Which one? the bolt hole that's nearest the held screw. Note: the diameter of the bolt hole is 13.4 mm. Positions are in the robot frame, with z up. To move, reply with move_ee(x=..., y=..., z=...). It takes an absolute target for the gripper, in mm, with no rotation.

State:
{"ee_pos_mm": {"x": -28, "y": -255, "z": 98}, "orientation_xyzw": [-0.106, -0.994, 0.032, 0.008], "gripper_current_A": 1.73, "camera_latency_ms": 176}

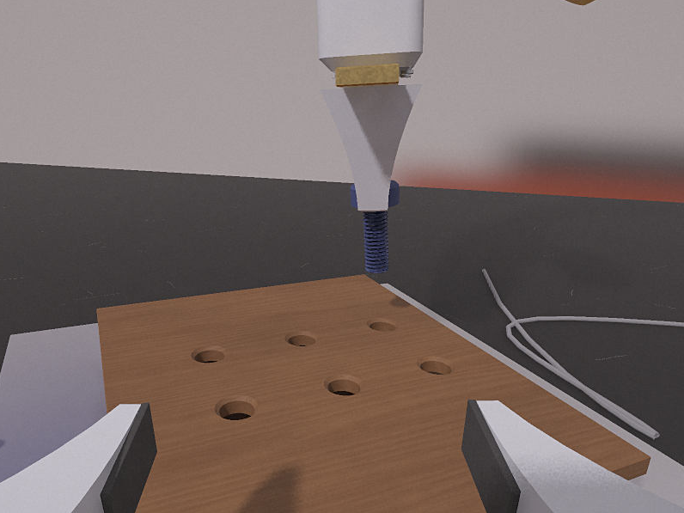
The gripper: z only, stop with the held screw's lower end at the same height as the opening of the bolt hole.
move_ee(x=-28, y=-255, z=68)
